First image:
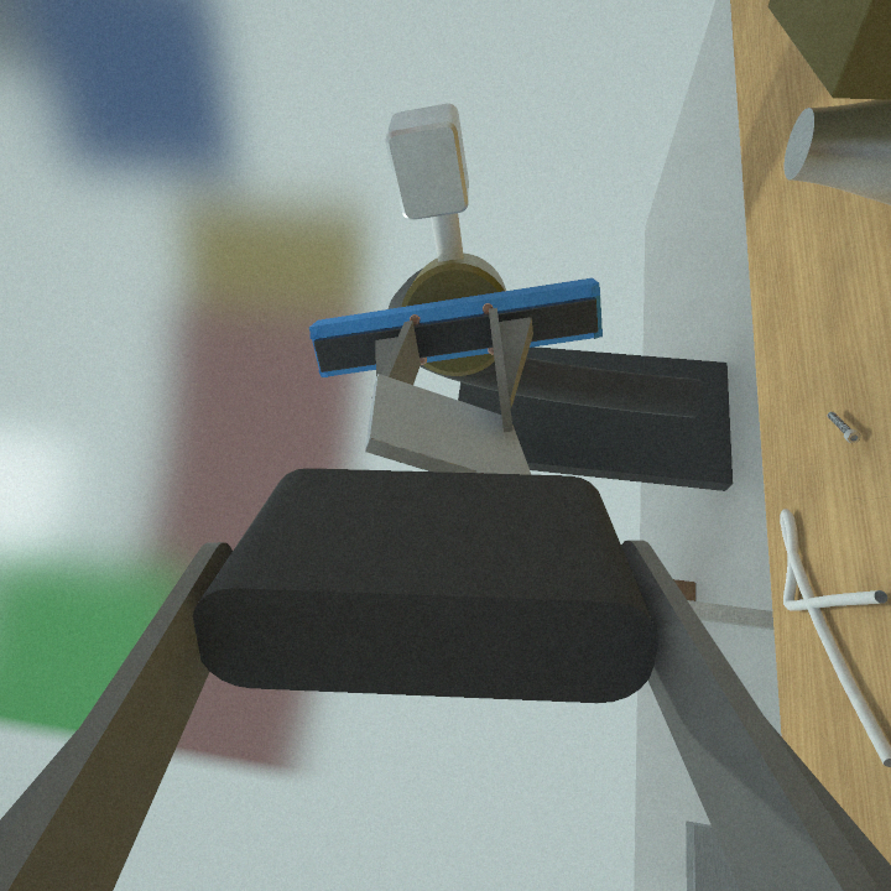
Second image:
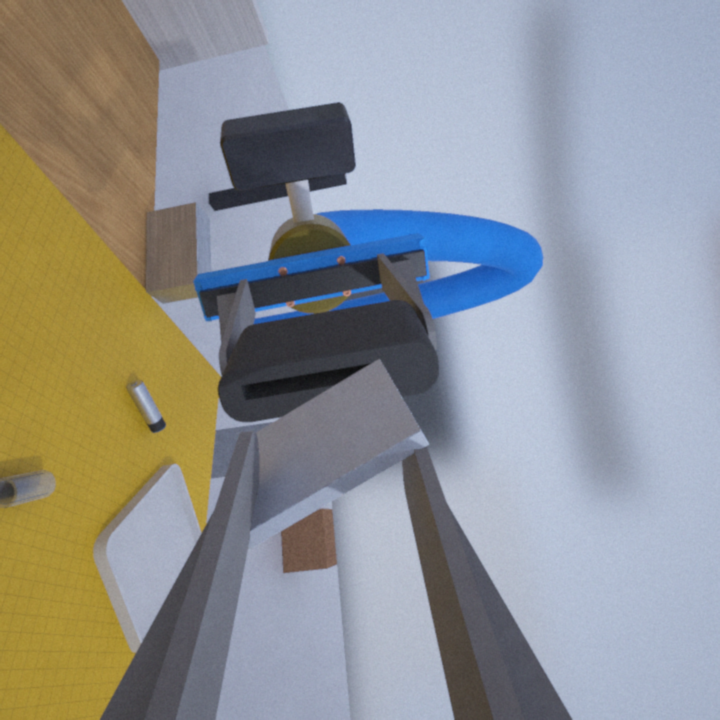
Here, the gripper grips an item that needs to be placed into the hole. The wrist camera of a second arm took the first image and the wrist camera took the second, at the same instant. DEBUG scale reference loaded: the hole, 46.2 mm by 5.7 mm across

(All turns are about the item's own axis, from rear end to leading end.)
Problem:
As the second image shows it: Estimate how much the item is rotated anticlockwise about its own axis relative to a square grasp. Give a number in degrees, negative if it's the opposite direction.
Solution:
30
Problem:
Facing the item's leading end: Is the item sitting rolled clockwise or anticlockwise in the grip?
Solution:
clockwise
